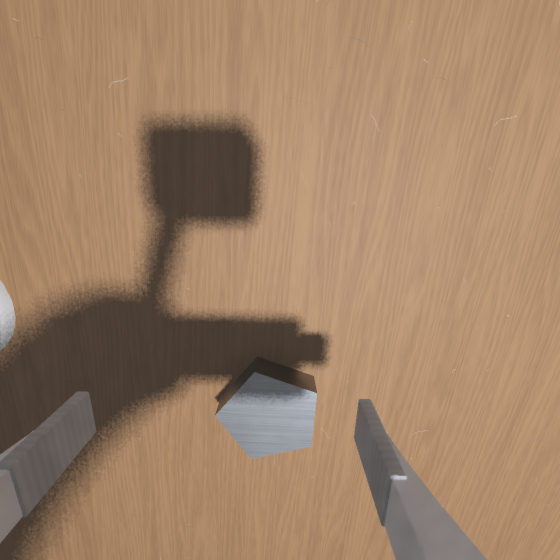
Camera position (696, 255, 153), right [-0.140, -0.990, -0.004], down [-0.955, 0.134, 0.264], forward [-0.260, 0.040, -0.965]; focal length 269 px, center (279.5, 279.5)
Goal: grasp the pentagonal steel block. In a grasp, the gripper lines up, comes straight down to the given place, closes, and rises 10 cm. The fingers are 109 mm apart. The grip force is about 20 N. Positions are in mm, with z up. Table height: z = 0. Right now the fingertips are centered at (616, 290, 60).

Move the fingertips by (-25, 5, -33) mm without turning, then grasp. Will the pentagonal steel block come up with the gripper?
No

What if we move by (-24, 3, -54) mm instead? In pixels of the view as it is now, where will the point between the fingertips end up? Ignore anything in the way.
(243, 383)

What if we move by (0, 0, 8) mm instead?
(220, 431)
